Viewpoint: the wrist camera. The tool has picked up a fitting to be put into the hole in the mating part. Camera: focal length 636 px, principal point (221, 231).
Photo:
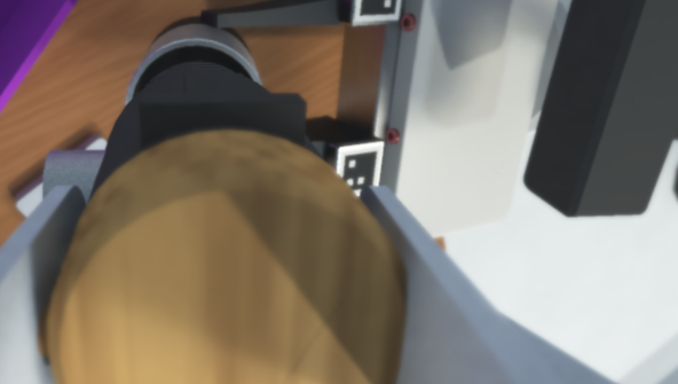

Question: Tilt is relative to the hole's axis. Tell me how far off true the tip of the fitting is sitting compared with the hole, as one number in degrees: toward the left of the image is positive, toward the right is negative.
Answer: 3°
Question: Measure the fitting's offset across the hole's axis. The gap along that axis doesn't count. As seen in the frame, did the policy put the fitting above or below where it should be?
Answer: Above
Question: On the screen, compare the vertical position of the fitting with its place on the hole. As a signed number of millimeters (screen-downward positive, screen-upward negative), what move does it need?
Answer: +1.8 mm
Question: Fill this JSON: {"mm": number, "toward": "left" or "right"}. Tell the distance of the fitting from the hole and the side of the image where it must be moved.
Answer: {"mm": 0.7, "toward": "left"}
